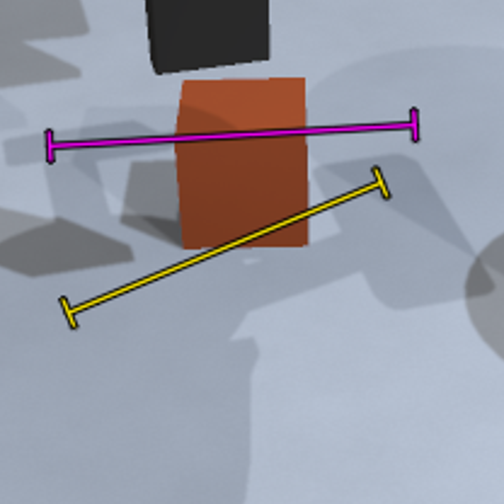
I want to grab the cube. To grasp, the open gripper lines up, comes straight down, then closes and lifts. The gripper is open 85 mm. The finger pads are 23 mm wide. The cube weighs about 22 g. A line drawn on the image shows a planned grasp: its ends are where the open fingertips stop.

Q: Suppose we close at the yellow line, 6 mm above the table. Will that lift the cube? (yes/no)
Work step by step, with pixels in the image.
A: Open fingertips: [68, 312] and [381, 182]
Way in: clear.
The fingers overlap it by 23 mm from their tips.
They meet a corner or a slope.
That's too steep for friction to hold.
Answer: no
